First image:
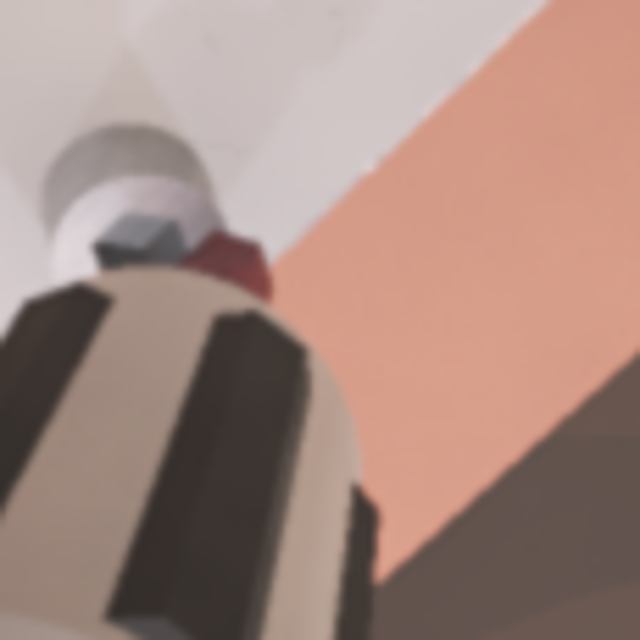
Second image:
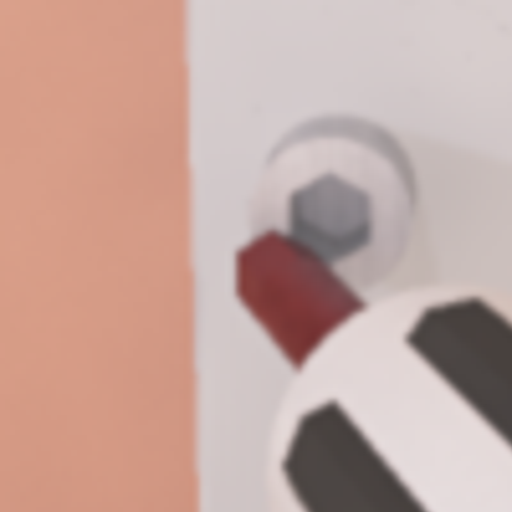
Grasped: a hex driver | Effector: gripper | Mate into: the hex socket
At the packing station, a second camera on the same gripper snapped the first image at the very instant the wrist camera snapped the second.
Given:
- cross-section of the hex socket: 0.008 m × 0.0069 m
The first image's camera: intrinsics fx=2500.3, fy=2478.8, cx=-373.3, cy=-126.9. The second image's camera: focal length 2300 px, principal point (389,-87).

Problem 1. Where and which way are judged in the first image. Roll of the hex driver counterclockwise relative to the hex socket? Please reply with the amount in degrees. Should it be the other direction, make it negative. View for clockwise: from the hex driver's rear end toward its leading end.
-1

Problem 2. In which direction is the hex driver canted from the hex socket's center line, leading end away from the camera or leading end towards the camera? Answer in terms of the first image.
away

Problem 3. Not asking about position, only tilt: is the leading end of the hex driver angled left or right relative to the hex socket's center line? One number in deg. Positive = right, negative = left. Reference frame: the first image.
10

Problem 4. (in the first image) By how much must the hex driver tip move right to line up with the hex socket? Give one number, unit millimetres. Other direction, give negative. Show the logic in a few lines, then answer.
Leading end at (227,272), hex socket at (142,255)
Gap along the axis ≈ 2.1 mm
Pushed straight in, it lands at (222,259)
Its miss has a component of 75.9 px right
Scale that way ≈ 13.28 px/mm
Offset = 75.9 / 13.28 = 5.7 mm
So: -5.7

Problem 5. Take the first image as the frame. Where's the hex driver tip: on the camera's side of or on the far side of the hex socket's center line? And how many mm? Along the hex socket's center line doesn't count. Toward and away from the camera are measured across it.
2.2 mm to the far side

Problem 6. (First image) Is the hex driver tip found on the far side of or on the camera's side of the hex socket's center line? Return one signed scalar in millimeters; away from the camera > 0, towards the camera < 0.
2.2
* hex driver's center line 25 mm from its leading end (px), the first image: (194,362)
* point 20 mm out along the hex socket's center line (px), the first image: (180,388)
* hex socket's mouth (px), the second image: (330,218)
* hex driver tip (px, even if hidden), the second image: (270,269)
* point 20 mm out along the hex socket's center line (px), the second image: (309,286)
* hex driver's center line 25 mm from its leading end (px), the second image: (352,361)
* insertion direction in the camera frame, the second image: [0.05, -0.12, 0.99]
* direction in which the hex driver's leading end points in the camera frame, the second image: [-0.29, -0.12, 0.95]
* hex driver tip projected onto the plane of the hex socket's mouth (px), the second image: (273,262)
